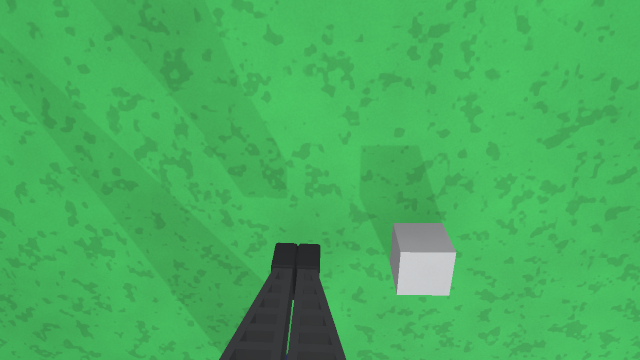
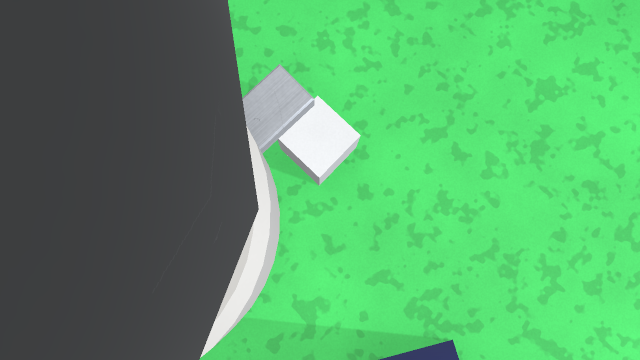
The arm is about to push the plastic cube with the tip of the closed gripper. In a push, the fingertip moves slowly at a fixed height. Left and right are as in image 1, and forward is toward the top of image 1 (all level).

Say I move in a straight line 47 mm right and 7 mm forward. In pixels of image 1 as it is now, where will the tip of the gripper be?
(408, 247)

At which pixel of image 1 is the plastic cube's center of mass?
(420, 258)

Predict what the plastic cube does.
It slides, and turns clockwise by about 20° (seen from above).
